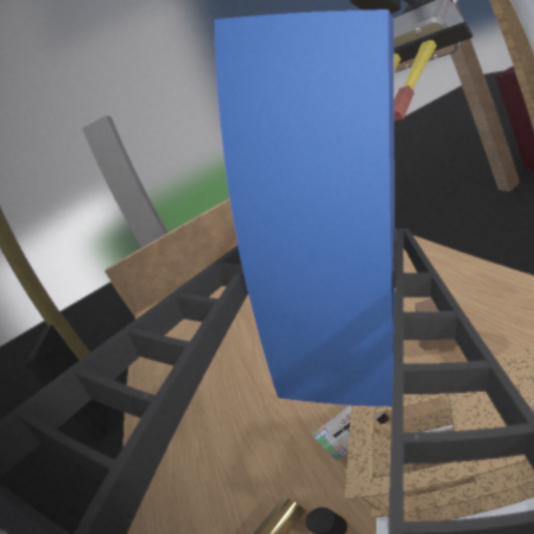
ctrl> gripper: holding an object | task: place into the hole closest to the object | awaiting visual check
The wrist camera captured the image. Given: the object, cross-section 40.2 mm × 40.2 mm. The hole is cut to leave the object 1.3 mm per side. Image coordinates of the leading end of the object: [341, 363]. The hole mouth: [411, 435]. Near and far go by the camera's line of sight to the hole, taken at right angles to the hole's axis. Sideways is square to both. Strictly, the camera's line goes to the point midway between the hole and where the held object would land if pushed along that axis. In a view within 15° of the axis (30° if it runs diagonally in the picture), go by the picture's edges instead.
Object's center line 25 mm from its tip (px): [335, 315]
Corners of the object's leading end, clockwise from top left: [301, 326], [396, 331], [394, 406], [277, 398]
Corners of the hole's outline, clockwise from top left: [372, 412], [447, 393], [457, 459], [371, 477]
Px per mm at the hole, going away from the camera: 1.5
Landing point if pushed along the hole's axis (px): [411, 449]
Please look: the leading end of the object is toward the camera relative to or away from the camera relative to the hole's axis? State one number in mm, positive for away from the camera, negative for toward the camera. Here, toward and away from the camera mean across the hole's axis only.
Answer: -7.8
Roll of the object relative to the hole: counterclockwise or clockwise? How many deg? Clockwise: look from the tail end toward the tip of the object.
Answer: Clockwise, 2°
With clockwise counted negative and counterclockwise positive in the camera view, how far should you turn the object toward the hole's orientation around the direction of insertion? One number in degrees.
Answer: +2°
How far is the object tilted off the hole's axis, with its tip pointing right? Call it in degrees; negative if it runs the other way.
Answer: -19
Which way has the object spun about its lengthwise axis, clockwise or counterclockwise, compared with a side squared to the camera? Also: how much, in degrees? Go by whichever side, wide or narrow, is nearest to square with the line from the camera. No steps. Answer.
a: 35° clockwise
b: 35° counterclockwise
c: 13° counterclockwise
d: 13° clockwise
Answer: d
